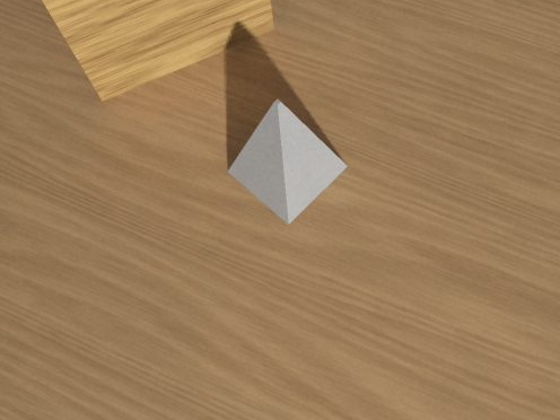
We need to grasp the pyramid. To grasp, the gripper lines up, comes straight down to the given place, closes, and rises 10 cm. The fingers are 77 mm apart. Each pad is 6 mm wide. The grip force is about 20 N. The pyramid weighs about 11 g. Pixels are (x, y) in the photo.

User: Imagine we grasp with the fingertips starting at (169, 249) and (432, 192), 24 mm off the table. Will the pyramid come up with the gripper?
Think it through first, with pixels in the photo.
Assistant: Way in: clear.
Between the pads: nothing. They close 17 mm to the side of it.
Answer: No.
